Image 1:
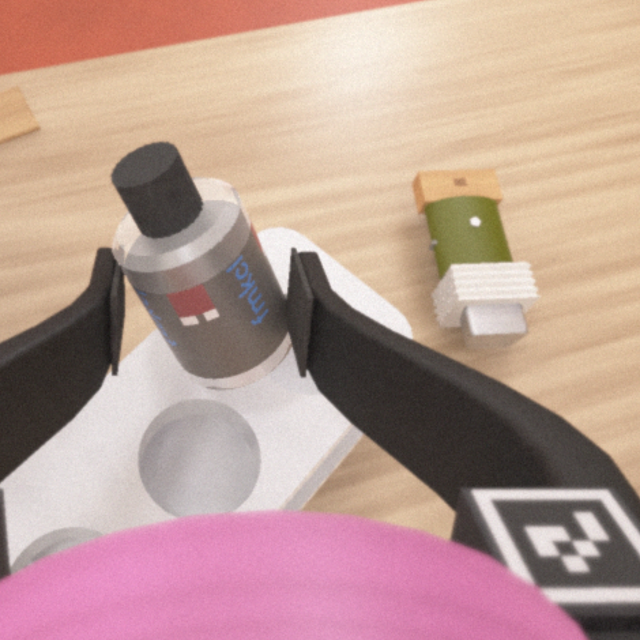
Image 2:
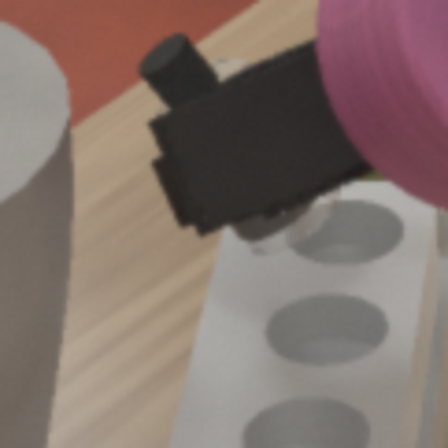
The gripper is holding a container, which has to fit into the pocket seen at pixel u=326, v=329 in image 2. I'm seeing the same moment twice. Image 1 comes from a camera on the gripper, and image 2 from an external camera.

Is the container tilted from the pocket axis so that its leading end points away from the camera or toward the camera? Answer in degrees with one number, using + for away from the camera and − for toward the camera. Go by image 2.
-4
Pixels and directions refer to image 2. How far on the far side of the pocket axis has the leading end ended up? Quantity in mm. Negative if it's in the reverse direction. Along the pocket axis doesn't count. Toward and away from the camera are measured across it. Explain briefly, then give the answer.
Image 2: leading end at (299, 217), pocket at (326, 329)
Image 1: leading end at (241, 347), pocket at (199, 457)
Let g be the gap along the axis, d the offset away from image 2's camera, and s the offset to the right in image 2
s ≈ -4.1 mm
In image 2 it looks 25.0 mm out along the axis: 0.82 g + 0.58 d = 25.0
In image 1 it looks 23.9 mm out along the axis: 0.26 g + 0.88 d - 0.41 s = 23.9
Solving: g = 16.0 mm, d = 20.5 mm
So: +20.5
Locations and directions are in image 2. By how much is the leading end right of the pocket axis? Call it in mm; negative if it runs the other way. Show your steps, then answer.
Leading end at (299, 217), pocket at (326, 329)
Gap along the axis ≈ 15.9 mm
Pushed straight in, it lands at (304, 277)
Its miss has a component of 18.6 px left
Scale that way ≈ 4.54 px/mm
Offset = 18.6 / 4.54 = 4.1 mm
So: -4.1
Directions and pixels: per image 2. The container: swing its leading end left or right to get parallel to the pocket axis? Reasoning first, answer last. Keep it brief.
Leading end at (299, 217)
30 mm back along its center line: (217, 119)
If it were straight, that would be at (290, 99)
The difference has a component of 74.5 px left
At about 4.67 px/mm, that's 74.5 / 4.67 = 16.0 mm
Its upper end leans asin(16.0 / 30) = 32° that way, so its leading end points right
So: left
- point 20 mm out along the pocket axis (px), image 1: (203, 431)
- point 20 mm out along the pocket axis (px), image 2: (321, 252)
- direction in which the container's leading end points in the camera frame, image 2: [0.60, 0.66, 0.46]
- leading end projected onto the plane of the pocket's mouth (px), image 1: (235, 373)
